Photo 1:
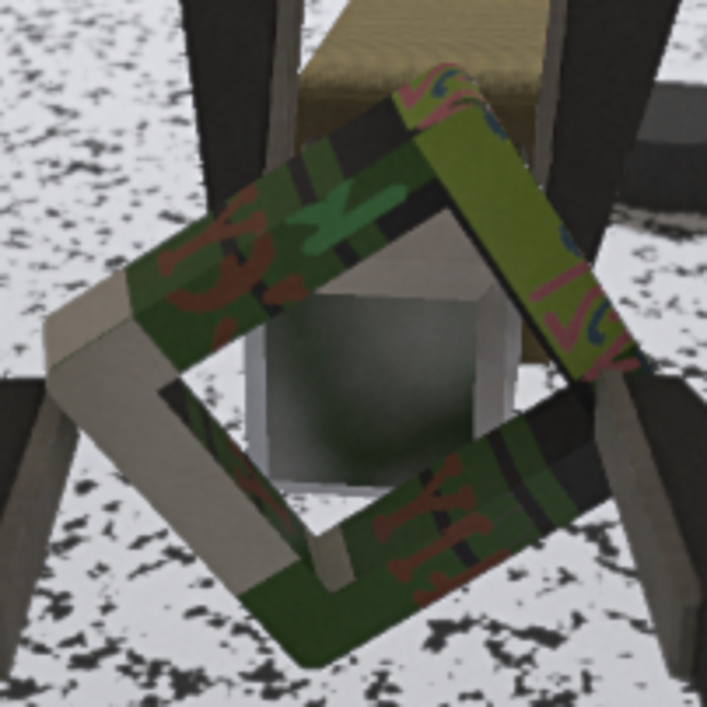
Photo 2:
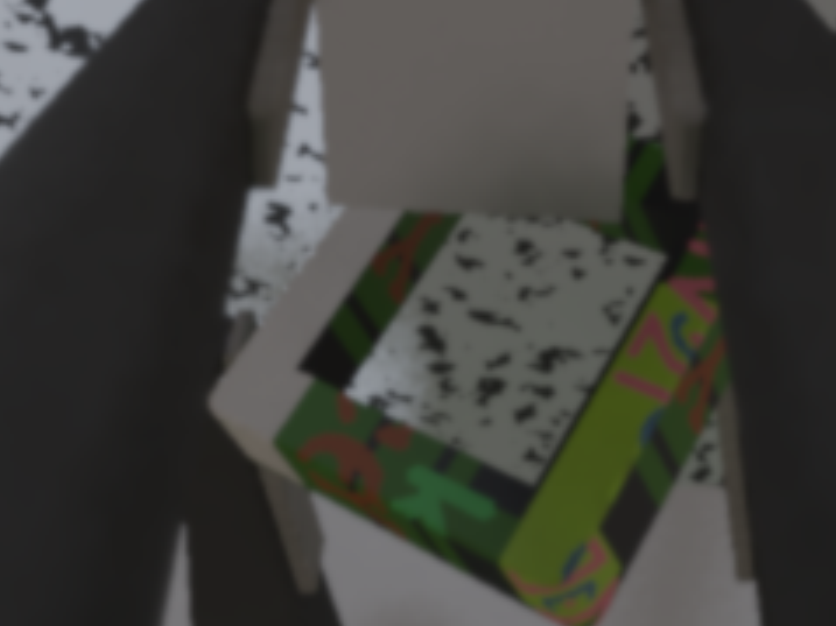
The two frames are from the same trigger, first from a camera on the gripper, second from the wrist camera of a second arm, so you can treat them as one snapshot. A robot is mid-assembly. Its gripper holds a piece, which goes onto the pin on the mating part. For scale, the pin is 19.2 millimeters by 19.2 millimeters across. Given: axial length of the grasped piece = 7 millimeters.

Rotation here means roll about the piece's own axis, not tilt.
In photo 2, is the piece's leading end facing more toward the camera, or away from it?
Toward
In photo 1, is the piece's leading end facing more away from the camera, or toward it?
Away
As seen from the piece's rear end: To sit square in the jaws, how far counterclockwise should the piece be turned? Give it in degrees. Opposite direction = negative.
-31.1
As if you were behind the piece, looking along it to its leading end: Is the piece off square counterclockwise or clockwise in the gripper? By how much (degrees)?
31.1° counterclockwise
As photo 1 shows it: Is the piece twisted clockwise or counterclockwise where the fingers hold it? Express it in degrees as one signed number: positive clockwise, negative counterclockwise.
-31.1
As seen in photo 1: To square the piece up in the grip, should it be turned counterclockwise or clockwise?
Clockwise
